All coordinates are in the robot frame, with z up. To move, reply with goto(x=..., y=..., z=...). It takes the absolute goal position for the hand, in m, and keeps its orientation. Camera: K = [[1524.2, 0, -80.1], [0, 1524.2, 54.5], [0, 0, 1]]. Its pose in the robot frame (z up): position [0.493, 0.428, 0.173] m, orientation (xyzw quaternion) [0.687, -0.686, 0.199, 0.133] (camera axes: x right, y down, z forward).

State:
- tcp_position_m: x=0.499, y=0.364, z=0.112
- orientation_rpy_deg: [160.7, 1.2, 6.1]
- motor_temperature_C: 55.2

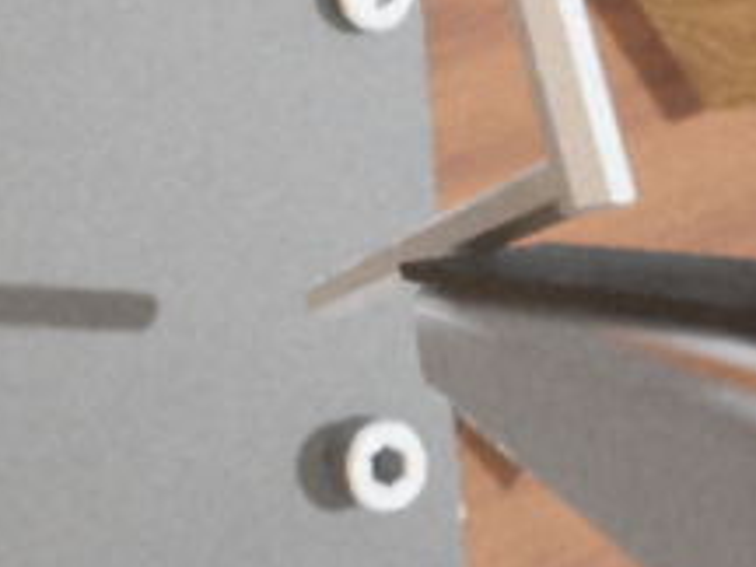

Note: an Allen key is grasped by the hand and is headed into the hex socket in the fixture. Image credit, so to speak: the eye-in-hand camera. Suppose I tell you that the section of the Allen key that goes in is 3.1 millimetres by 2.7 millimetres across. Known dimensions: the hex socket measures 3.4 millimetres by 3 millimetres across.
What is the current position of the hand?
x=0.499, y=0.364, z=0.112
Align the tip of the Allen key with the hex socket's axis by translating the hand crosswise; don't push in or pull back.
goto(x=0.485, y=0.355, z=0.114)
